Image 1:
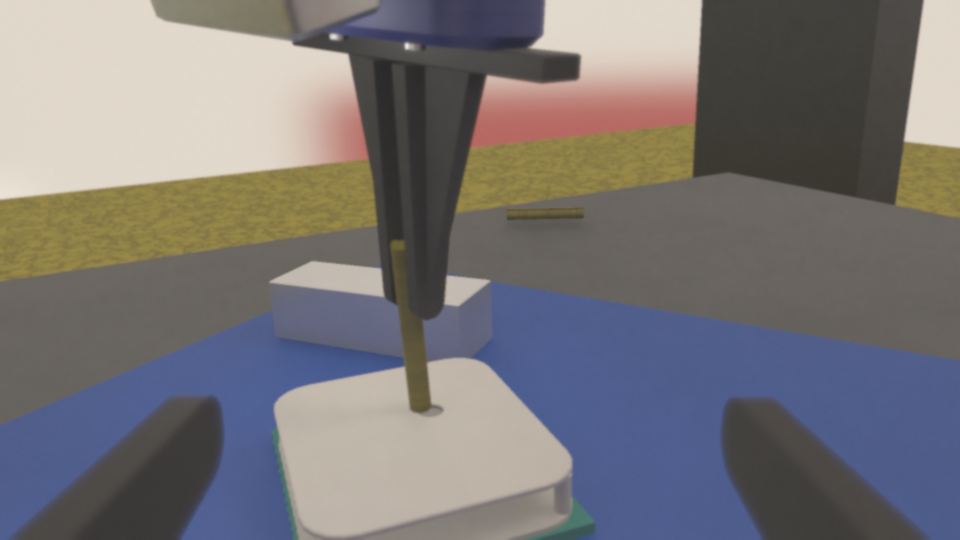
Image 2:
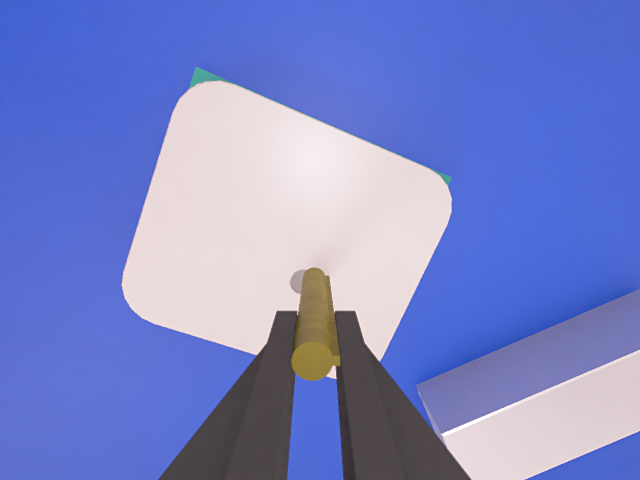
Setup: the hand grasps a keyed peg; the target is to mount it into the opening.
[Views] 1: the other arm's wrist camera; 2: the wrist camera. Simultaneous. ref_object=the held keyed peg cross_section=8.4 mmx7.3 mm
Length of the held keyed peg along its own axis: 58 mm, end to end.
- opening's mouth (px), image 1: [430, 410]
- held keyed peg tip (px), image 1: [420, 406]
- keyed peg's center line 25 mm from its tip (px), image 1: [413, 341]
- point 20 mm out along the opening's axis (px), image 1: [427, 353]
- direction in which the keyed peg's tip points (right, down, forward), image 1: [0.06, 0.90, 0.43]
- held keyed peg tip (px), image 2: [314, 278]
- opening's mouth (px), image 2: [303, 282]
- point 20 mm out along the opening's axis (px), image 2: [307, 309]
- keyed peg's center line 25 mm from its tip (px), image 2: [313, 302]
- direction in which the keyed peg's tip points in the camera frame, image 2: [-0.01, -0.16, 0.99]
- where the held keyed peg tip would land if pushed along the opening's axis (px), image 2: [314, 277]
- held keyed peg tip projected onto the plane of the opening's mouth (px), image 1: [420, 408]
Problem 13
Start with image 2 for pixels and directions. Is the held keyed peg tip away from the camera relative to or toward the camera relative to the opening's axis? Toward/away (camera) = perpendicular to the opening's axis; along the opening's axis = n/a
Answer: toward
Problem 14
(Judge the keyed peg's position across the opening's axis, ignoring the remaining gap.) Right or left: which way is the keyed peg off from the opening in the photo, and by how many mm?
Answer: Right, 3.6 mm
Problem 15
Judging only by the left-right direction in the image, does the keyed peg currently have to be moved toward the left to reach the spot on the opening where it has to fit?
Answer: Yes
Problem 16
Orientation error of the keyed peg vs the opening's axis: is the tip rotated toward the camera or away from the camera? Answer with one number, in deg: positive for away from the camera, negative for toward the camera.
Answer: 7
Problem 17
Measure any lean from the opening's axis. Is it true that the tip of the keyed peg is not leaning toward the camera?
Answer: Yes
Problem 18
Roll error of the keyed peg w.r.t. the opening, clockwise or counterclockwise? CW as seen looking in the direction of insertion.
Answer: counterclockwise
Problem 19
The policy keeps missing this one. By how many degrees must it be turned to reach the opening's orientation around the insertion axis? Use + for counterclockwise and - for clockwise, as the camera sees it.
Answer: -23°
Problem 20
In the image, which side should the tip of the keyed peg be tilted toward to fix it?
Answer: Left
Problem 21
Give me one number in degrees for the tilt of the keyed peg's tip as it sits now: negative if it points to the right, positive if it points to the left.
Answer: -4°
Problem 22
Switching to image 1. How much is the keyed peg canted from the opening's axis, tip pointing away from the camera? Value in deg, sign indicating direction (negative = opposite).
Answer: 8
